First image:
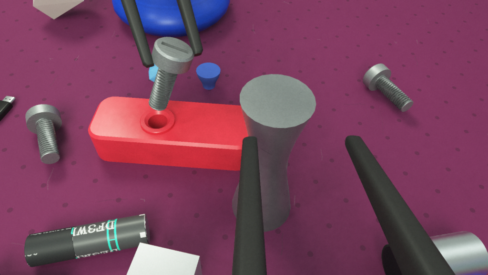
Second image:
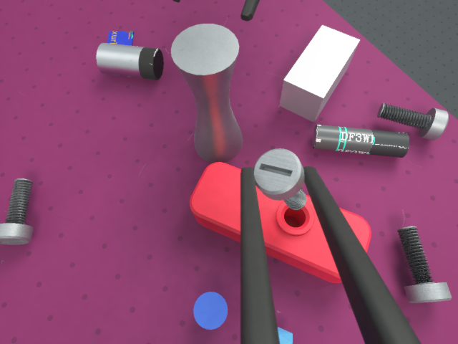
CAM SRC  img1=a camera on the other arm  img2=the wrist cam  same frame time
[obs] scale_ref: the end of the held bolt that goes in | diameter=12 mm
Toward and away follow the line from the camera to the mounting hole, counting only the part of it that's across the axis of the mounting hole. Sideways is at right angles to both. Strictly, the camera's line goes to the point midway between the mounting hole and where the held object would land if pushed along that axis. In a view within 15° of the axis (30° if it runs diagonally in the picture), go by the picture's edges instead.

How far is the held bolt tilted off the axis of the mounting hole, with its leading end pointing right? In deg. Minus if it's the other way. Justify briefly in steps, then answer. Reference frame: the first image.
Leading end at [157, 104]
30 mm back along its center line: [169, 67]
If it were straight, that would be at [150, 67]
The difference has a component of 18.7 px right
At about 1.75 px/mm, that's 18.7 / 1.75 = 10.7 mm
Its tail end leans asin(10.7 / 30) = 21° that way, so its leading end points left
Final answer: -21
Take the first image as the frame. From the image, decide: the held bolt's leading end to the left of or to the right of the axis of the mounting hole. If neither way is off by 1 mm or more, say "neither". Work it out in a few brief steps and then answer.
Leading end at [157, 104], mounting hole at [157, 119]
Gap along the axis ≈ 17.6 mm
Pushed straight in, it lands at [161, 123]
Its miss has a component of 3.0 px right
Scale that way ≈ 1.5 px/mm
Offset = 3.0 / 1.5 = 2.0 mm
Final answer: right
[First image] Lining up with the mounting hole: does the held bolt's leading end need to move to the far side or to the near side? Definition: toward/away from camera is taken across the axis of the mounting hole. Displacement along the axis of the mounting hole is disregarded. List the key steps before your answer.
The first image: leading end at [157, 104], mounting hole at [157, 119]
The second image: leading end at [296, 200], mounting hole at [295, 216]
Let g be the gap along the axis, d the offset away from the first image's camera, and s the offset to the right in the first image
s ≈ 2.0 mm
In the first image it looks 9.1 mm out along the axis: 0.69 g + 0.72 d = 9.1
In the second image it looks 8.1 mm out along the axis: 0.31 g - 0.84 d - 0.45 s = 8.1
Solving: g = 17.6 mm, d = -4.2 mm
Final answer: far side
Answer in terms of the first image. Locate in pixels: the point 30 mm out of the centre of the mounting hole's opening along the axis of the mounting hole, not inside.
[150, 86]
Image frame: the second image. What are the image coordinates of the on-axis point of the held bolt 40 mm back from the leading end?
[277, 173]
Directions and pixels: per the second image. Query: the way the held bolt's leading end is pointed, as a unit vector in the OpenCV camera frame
[0.40, 0.40, 0.83]
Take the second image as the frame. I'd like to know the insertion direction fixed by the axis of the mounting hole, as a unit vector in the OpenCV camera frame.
[0.04, 0.41, 0.91]
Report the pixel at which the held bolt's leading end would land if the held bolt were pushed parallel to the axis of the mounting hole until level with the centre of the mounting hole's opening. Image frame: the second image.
[291, 209]
